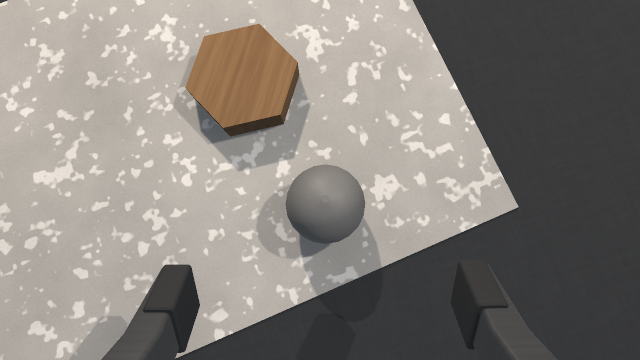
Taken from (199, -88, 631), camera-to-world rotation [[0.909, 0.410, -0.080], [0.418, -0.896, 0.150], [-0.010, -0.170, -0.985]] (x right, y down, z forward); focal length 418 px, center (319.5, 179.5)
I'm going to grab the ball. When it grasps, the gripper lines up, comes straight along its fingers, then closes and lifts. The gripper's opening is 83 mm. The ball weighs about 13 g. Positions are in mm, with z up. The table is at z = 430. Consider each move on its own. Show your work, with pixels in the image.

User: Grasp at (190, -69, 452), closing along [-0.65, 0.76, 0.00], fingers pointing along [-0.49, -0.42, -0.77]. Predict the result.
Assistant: Open fingertips: (299, 114) and (353, 298)
Their height above the table: 22 mm
Way in: clear.
The fingers overlap it by 14 mm from their tips.
Width at the pads: 33 mm
Once gripped, the pads press on it about 15° from head-on.
Weight: about 13 g
Center of mass: (325, 203)
The pads can hold that.
Answer: It's held firmly, and lifts cleanly.

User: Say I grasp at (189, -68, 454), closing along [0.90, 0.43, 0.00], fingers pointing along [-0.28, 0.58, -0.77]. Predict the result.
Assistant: Open fingertips: (226, 199) and (420, 196)
Their height above the table: 24 mm
Way in: clear.
The fingers overlap it by 14 mm from their tips.
Width at the pads: 32 mm
Once gripped, the pads press on it about 15° from head-on.
Weight: about 13 g
Center of mass: (325, 203)
The pads can hold that.
Answer: It's held firmly, and lifts cleanly.
